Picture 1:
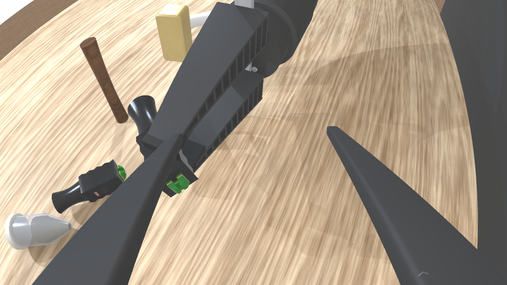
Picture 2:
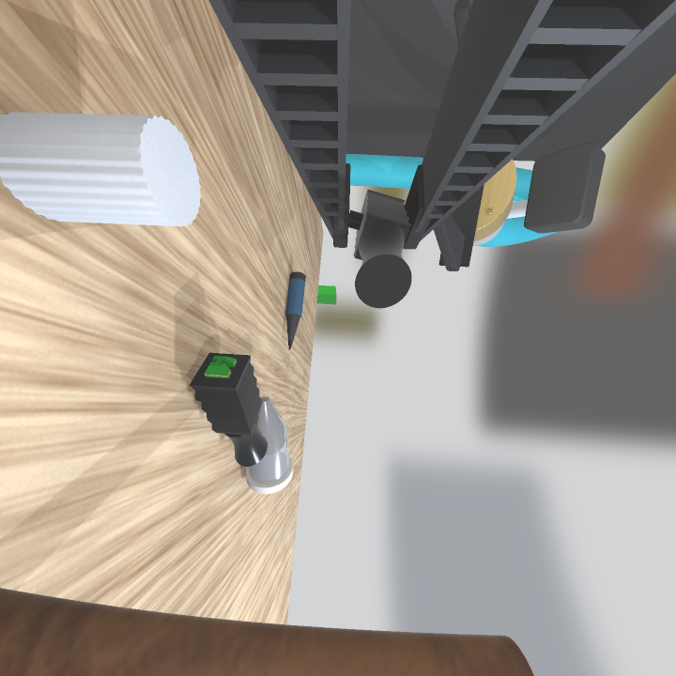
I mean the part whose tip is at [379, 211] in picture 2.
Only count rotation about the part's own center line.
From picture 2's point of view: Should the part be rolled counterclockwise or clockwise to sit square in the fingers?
counterclockwise
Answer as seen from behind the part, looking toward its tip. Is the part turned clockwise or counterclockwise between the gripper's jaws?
clockwise
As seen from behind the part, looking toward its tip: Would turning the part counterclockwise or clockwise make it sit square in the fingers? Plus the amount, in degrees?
counterclockwise, 13 deg
